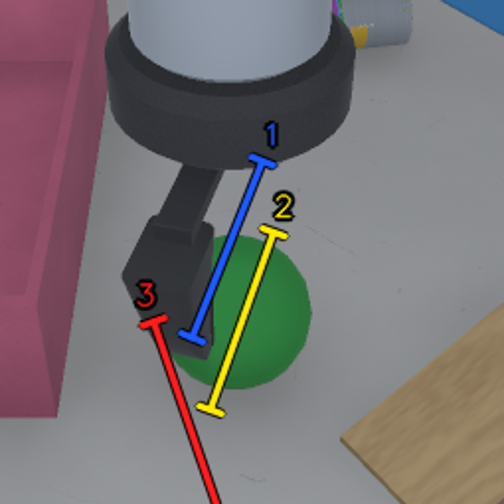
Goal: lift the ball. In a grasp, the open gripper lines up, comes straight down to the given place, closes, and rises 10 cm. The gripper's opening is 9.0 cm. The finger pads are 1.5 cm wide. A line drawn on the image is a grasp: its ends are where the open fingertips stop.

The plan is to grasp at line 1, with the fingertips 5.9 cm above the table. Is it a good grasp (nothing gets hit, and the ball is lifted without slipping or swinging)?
No
